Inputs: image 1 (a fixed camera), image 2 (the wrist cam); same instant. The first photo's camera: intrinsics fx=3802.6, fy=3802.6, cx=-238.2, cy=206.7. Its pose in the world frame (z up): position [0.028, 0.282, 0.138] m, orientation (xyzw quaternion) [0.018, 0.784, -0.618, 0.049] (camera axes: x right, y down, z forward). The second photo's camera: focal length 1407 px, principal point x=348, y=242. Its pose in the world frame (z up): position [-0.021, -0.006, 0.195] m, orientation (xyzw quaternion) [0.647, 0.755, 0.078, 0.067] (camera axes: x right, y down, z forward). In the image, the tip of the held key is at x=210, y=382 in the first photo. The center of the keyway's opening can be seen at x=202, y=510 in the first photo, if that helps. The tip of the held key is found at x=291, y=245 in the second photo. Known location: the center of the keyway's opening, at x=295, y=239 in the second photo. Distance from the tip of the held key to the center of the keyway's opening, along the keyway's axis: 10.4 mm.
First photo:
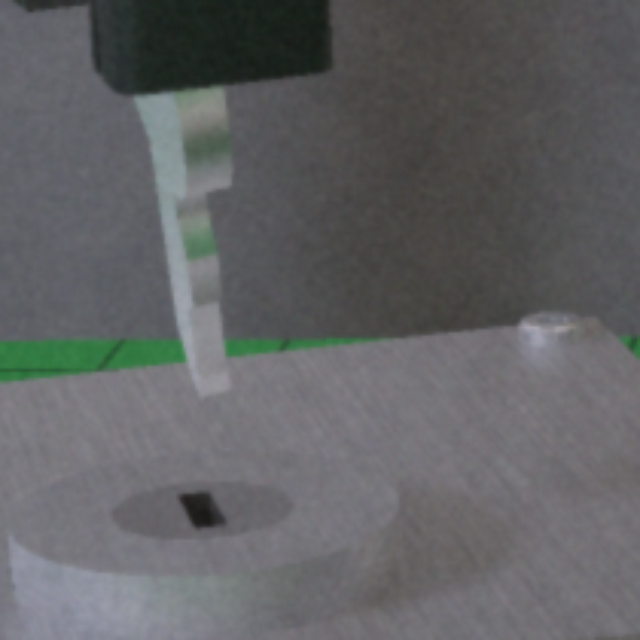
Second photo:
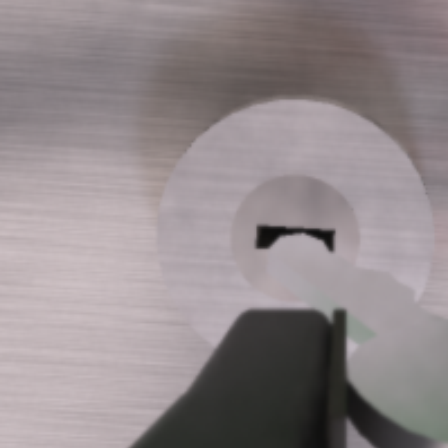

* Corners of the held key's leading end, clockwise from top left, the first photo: x=191, y=375, x=220, y=367, x=229, y=389, x=200, y=397
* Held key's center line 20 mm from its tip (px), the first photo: x=184, y=201
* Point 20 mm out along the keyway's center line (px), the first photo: x=183, y=267
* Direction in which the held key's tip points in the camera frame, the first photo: [0.18, 0.71, 0.68]
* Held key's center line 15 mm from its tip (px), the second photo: x=361, y=297
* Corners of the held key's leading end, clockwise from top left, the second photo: x=280, y=236, x=302, y=233, x=302, y=254, x=280, y=258
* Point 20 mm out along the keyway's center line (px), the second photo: x=287, y=280
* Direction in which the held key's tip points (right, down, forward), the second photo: [-0.48, -0.33, 0.82]
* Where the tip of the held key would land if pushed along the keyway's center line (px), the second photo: x=295, y=226
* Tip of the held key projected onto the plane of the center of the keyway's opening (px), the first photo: x=219, y=508
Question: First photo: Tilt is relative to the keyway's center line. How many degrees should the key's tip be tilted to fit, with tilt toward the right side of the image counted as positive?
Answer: -3°
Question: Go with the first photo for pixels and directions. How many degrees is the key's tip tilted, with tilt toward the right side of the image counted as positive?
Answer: 3°
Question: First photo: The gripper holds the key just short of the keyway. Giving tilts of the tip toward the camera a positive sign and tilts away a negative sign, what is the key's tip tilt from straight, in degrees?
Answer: -30°
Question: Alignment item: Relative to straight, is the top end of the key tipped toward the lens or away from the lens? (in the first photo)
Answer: The top end is tipped 30° toward the lens.
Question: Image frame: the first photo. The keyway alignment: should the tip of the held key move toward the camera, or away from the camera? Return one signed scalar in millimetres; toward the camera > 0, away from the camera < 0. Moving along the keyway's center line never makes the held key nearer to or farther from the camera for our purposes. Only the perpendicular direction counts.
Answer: 0.3
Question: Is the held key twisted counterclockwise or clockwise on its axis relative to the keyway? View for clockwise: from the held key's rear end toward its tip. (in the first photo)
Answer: Counterclockwise
